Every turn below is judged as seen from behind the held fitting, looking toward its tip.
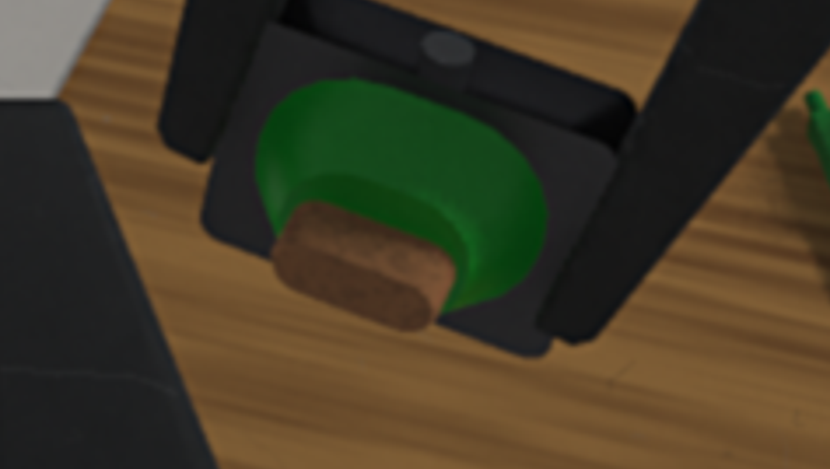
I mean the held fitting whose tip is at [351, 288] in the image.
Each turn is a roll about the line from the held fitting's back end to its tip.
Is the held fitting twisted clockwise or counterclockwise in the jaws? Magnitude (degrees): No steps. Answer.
7 deg clockwise
